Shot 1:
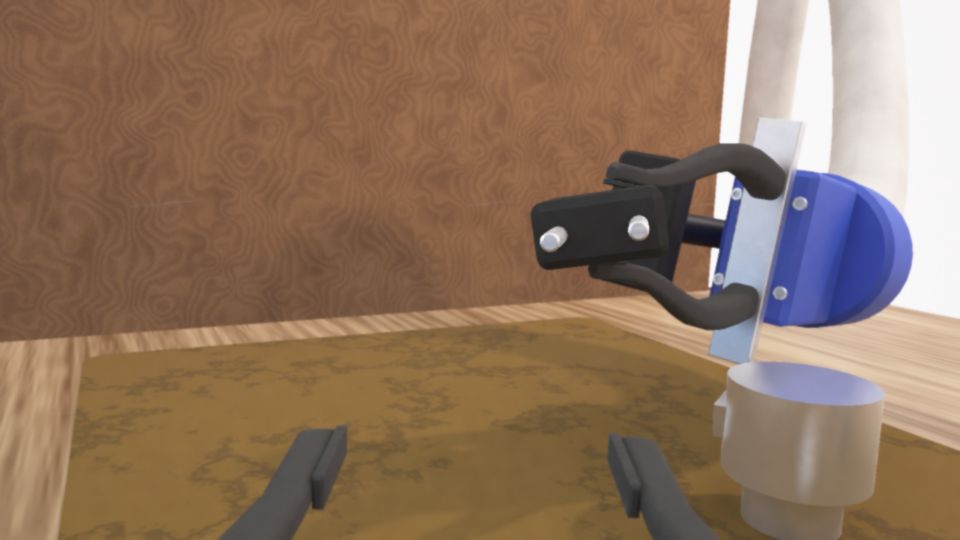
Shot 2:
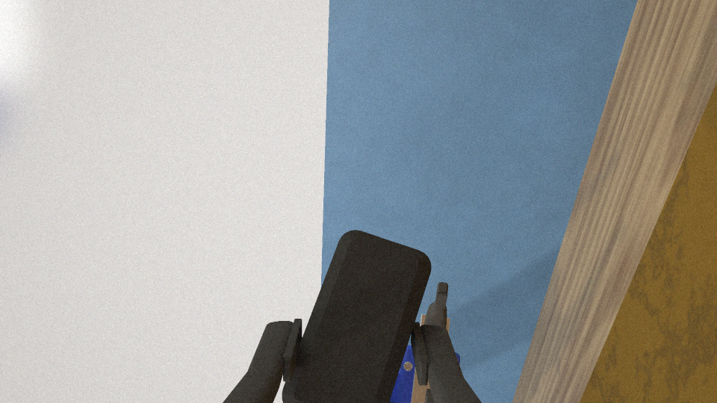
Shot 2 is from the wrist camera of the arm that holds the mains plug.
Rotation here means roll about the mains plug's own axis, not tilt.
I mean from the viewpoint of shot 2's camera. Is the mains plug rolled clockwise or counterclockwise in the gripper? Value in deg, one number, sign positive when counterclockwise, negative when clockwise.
-18
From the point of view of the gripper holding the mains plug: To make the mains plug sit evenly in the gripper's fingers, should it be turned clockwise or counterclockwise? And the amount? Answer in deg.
18° counterclockwise
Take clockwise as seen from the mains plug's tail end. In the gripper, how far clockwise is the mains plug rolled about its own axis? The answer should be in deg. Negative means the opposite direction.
+18
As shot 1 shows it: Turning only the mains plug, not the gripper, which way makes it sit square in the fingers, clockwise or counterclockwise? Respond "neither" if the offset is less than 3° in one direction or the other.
Clockwise
